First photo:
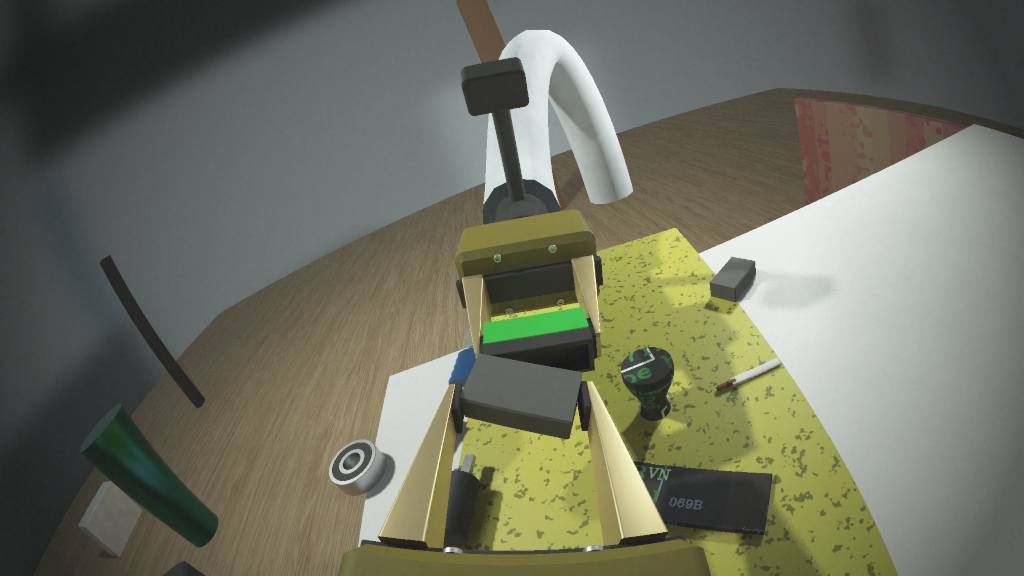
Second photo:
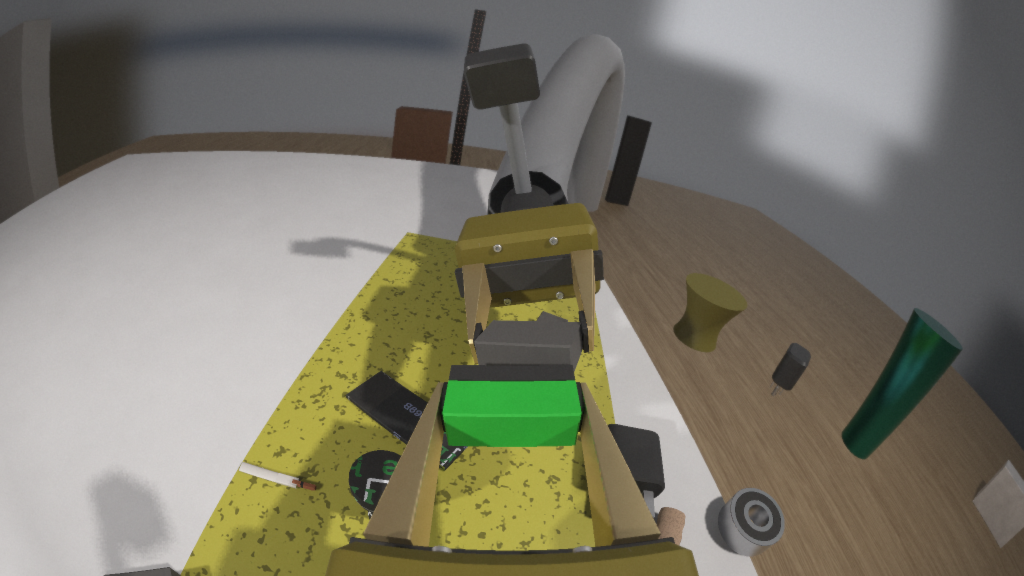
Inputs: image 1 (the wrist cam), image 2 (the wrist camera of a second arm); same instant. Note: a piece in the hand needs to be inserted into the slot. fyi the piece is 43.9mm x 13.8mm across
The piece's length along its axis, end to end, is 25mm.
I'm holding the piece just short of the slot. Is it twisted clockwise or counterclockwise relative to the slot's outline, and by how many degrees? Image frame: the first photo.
Clockwise, 9 degrees.

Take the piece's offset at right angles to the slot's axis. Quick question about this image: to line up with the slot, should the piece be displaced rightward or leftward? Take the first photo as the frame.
It should be displaced rightward.

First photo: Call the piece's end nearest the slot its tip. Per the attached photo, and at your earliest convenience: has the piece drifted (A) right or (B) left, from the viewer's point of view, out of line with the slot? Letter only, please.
B

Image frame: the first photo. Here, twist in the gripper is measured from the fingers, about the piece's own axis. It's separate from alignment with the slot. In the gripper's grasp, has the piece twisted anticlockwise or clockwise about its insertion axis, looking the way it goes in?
Anticlockwise

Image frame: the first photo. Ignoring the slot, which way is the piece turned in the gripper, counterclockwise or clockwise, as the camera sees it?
It's turned counterclockwise in the gripper.

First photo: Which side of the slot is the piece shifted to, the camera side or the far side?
The camera side, 4.5 mm.

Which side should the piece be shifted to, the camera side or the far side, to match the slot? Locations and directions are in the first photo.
The far side, 4.5 mm.

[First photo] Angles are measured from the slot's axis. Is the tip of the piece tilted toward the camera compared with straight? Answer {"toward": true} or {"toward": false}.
{"toward": true}

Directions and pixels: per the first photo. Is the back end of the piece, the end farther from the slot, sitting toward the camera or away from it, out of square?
Away from it

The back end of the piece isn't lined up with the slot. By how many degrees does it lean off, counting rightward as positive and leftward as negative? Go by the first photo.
-19°
